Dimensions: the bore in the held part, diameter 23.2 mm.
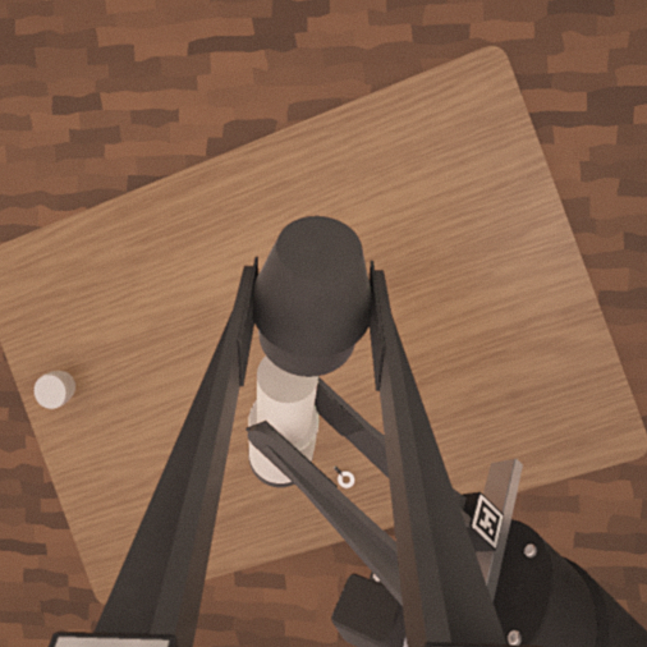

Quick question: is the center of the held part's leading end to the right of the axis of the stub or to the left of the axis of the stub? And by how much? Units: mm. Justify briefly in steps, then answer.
Leading end at (307, 332), stub at (287, 374)
Gap along the axis ≈ 28.8 mm
Pushed straight on, it lands at (301, 378)
Its miss has a component of 14.5 px right
Scale that way ≈ 2.86 px/mm
Offset = 14.5 / 2.86 = 5.1 mm
Answer: 5.1 mm right

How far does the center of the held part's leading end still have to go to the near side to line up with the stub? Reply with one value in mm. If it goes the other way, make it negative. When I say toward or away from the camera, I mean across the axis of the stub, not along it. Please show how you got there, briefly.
Leading end at (307, 332), stub at (287, 374)
Gap along the axis ≈ 28.8 mm
Pushed straight on, it lands at (301, 378)
Its miss has a component of 2.5 px to the near side
Scale that way ≈ 2.58 px/mm
Offset = 2.5 / 2.58 = 1.0 mm
Answer: -1.0

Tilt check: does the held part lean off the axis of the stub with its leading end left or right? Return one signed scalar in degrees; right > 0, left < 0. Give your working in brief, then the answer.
Leading end at (307, 332)
30 mm back along its center line: (315, 273)
If it were straight, that would be at (315, 271)
The difference has a component of 0.9 px right
At about 3.7 px/mm, that's 0.9 / 3.7 = 0.2 mm
Its tail end leans asin(0.2 / 30) = 0° that way
Answer: 0

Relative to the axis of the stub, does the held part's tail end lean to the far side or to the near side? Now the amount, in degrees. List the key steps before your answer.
Leading end at (307, 332)
30 mm back along its center line: (315, 273)
If it were straight, that would be at (315, 271)
The difference has a component of 1.7 px to the near side
At about 2.86 px/mm, that's 1.7 / 2.86 = 0.6 mm
Its tail end leans asin(0.6 / 30) = 1° that way, so its leading end points to the far side
Answer: 1° to the near side

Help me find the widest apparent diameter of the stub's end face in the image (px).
61

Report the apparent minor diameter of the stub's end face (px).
55

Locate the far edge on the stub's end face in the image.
(290, 348)

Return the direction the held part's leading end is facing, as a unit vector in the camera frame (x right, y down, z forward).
[-0.09, 0.66, 0.75]
